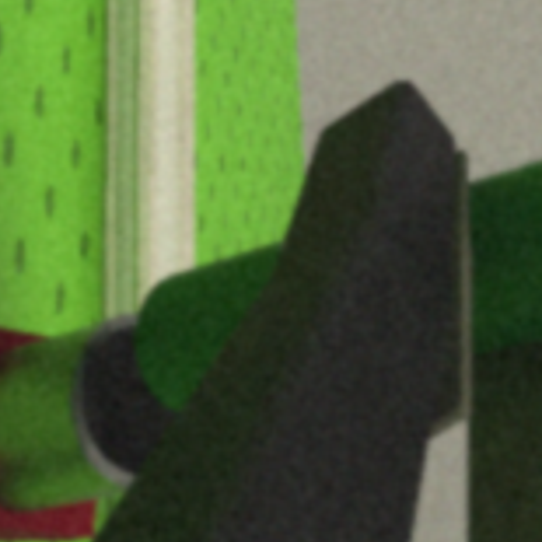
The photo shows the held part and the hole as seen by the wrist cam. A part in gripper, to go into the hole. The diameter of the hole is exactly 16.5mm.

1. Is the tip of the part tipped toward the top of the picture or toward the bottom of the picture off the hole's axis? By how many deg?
0.7 degrees up

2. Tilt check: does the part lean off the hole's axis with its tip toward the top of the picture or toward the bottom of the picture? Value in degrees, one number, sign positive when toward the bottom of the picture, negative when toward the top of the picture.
-0.7

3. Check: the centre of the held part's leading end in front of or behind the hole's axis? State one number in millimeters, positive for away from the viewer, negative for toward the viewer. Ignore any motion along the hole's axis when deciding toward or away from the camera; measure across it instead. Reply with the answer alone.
-0.5

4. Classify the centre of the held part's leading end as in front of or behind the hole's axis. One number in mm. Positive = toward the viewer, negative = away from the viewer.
0.5
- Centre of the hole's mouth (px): (142, 398)
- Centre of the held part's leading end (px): (191, 342)
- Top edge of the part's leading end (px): (177, 272)
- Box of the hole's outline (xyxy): [81, 324, 199, 475]
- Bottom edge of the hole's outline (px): (156, 473)
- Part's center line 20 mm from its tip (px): (313, 309)

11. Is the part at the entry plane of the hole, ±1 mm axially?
No
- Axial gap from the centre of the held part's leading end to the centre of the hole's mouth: 11.1 mm
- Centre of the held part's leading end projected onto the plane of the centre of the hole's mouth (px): (131, 359)
